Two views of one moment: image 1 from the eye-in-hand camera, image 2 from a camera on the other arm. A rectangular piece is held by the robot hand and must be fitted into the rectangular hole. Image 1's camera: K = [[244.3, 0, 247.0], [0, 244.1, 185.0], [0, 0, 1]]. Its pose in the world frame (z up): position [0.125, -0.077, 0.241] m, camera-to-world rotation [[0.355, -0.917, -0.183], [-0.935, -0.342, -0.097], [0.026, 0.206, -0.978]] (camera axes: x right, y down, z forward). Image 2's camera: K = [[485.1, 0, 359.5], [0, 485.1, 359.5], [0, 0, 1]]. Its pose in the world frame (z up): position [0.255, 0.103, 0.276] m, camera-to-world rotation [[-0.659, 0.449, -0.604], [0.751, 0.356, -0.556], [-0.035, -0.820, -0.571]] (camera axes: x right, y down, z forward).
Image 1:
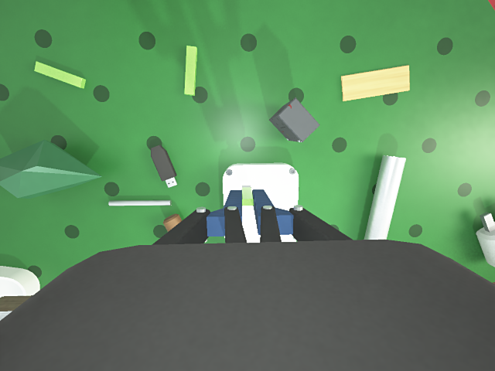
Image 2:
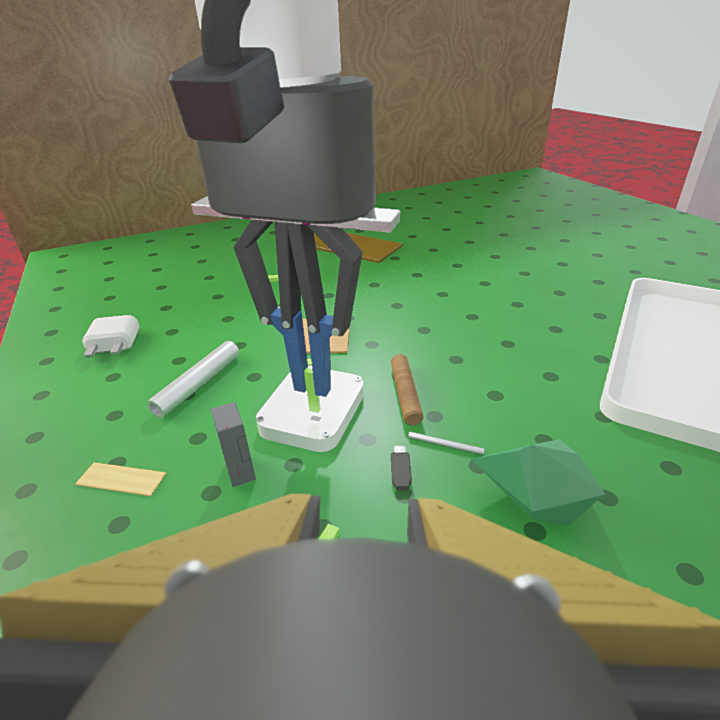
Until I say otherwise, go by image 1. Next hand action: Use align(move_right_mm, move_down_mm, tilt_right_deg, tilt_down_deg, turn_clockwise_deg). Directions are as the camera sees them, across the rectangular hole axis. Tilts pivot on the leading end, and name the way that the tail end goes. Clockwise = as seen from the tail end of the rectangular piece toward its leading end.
align(0.0, -0.2, 0, 0, 0)
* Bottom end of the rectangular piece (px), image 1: (246, 190)
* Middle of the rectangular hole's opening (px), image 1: (246, 188)
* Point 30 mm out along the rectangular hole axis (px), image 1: (247, 197)
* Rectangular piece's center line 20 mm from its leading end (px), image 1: (247, 196)
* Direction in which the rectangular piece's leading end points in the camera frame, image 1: [-0.03, -0.21, 0.98]
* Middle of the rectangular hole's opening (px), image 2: (315, 418)
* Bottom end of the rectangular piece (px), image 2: (315, 410)
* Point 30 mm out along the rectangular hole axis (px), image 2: (311, 385)
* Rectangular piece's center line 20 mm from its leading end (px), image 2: (312, 387)
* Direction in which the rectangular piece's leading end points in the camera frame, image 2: [0.03, 0.82, 0.57]
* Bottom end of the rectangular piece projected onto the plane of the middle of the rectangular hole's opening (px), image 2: (315, 418)
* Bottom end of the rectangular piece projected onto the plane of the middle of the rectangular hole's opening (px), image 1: (246, 188)
